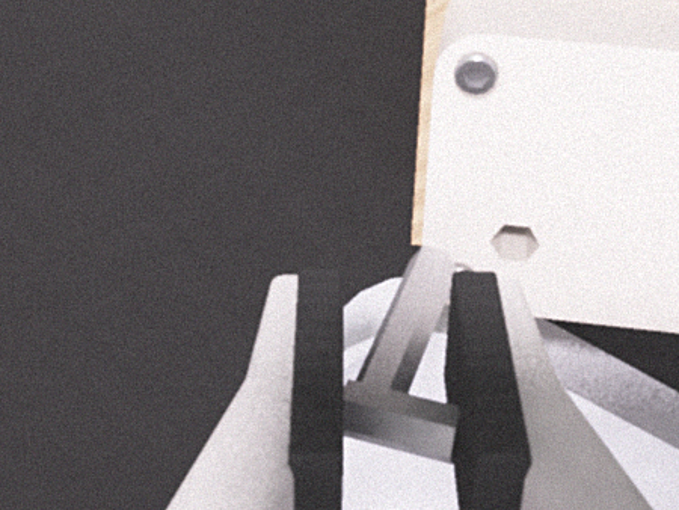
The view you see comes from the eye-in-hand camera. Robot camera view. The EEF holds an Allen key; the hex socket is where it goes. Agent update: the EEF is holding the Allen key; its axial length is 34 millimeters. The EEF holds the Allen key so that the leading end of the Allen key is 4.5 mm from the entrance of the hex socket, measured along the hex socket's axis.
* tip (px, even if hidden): (434, 263)
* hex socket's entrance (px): (514, 243)
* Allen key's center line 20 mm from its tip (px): (394, 356)
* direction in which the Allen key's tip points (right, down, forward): [0.29, -0.46, 0.84]
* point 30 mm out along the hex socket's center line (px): (509, 393)
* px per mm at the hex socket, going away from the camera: 5.7
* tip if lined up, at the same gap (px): (514, 262)
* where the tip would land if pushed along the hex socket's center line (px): (437, 244)
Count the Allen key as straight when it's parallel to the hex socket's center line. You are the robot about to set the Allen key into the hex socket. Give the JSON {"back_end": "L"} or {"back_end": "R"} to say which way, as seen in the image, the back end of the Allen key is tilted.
{"back_end": "L"}
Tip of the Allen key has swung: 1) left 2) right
2
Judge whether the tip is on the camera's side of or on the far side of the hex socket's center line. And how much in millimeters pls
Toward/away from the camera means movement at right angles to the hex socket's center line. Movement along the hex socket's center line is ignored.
1.5 mm to the far side
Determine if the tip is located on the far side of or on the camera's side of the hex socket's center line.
far side
